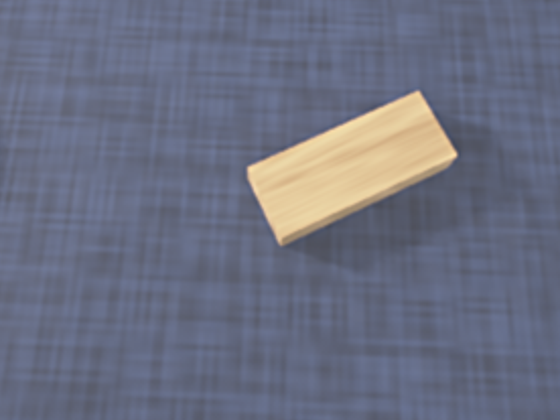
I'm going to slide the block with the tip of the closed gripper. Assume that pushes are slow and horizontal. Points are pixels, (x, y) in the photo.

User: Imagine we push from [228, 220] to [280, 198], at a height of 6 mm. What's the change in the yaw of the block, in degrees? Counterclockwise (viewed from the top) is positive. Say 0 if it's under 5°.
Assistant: 0
